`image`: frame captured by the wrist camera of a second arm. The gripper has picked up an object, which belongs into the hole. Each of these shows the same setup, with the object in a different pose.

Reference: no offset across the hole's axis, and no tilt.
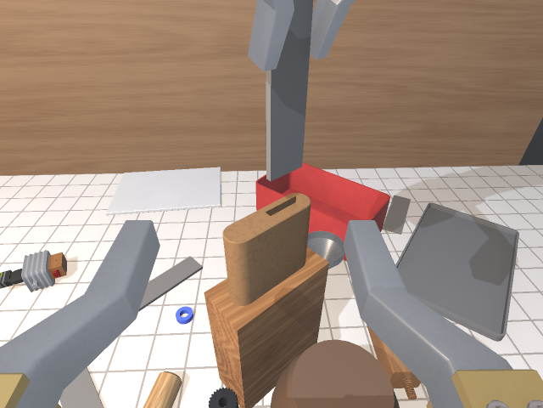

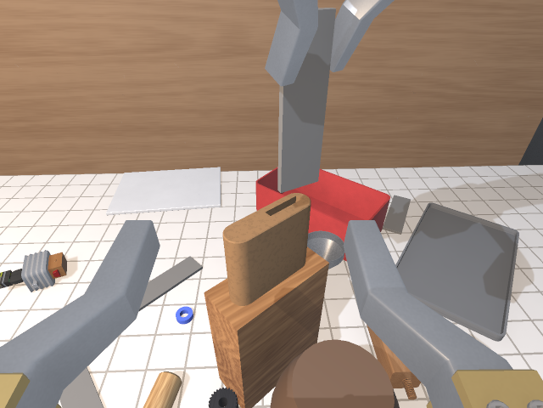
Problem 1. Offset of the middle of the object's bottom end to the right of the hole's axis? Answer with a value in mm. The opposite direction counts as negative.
9
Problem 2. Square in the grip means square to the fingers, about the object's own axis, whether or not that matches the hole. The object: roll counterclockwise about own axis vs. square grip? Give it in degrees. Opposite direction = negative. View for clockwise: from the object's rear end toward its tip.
-12
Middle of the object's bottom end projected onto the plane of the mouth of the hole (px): (296, 213)
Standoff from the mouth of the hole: 22 mm

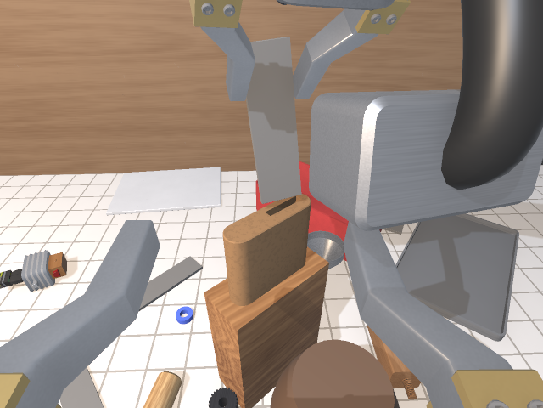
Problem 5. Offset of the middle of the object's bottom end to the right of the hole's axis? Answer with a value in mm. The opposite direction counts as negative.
-2
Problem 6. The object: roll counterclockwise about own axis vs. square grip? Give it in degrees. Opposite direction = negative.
-2
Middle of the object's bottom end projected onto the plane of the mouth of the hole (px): (281, 207)
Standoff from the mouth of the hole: 8 mm

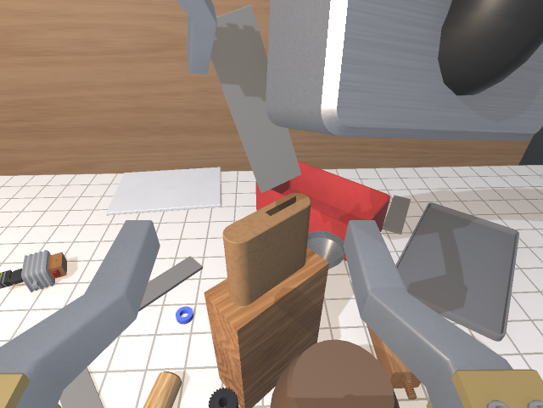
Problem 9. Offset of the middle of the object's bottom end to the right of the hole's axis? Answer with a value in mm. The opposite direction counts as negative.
-2
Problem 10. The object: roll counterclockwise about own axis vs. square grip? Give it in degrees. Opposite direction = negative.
-1
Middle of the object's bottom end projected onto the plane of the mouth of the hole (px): (280, 213)
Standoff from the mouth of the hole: 24 mm

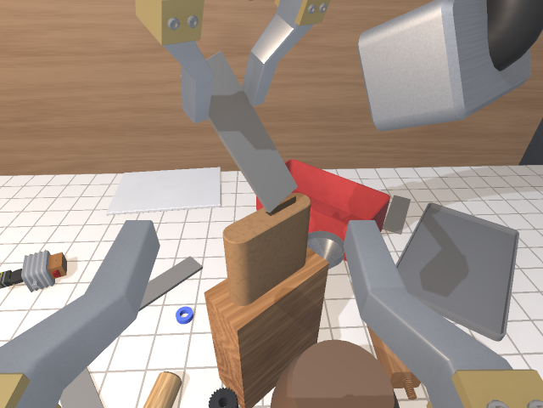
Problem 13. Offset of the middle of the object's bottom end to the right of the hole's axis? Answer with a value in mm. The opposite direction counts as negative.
-1
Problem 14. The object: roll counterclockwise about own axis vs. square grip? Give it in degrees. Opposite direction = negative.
-4
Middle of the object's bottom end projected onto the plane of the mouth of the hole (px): (282, 208)
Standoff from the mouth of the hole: 8 mm

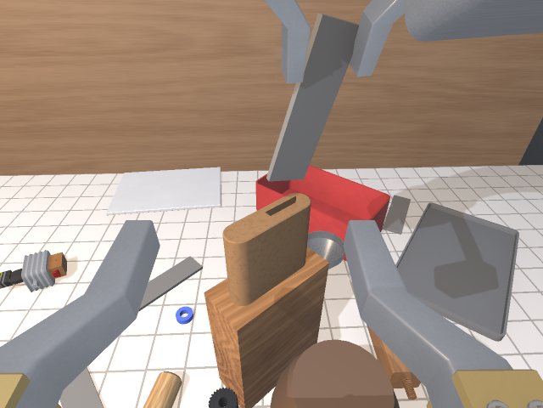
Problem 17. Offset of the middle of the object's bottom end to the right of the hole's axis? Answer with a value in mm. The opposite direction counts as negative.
0
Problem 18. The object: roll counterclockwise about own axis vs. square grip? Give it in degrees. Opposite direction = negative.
15
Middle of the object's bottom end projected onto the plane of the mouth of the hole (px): (284, 203)
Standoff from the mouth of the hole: 20 mm

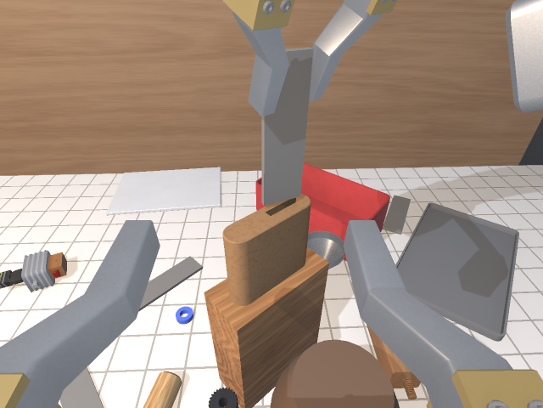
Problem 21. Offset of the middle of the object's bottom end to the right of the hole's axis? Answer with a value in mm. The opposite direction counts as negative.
-2
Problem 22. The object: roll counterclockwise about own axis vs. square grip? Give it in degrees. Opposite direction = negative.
-16
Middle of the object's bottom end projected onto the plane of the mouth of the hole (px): (281, 203)
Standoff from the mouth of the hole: 4 mm

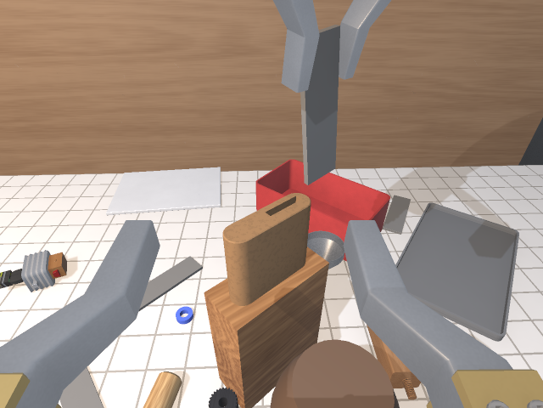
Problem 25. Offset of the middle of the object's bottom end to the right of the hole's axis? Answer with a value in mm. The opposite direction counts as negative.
24
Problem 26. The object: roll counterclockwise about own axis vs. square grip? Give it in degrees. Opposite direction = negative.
-3
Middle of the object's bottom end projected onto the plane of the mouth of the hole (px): (318, 188)
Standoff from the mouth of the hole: 11 mm
